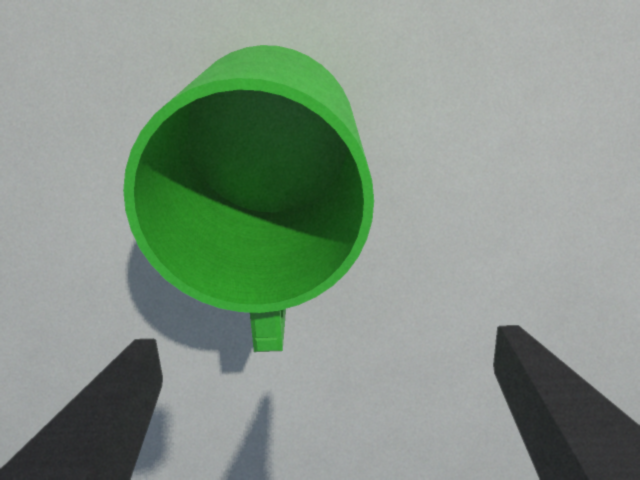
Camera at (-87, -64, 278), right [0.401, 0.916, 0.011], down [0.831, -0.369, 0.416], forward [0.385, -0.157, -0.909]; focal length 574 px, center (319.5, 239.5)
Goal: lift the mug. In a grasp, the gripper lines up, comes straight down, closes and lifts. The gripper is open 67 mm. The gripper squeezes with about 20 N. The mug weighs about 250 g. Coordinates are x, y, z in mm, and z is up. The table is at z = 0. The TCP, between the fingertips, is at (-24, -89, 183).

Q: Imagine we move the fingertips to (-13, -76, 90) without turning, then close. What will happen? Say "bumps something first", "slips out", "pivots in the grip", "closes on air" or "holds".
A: holds
